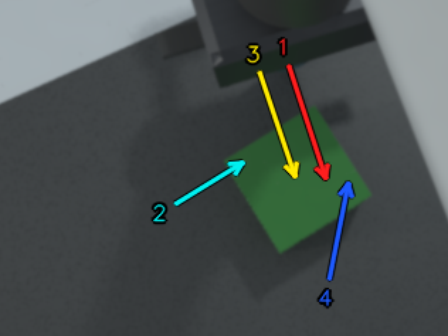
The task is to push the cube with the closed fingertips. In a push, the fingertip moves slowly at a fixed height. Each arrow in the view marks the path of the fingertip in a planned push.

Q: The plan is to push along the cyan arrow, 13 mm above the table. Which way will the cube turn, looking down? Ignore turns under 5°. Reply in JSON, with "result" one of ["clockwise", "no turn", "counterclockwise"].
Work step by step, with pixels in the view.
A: The push goes from (176, 203) to (242, 163).
In the view, it goes mostly right.
The center of mass is at (296, 183).
The push's line passes above the center of mass.
Pushing right, above the center of mass, turns it clockwise.
Answer: {"result": "clockwise"}
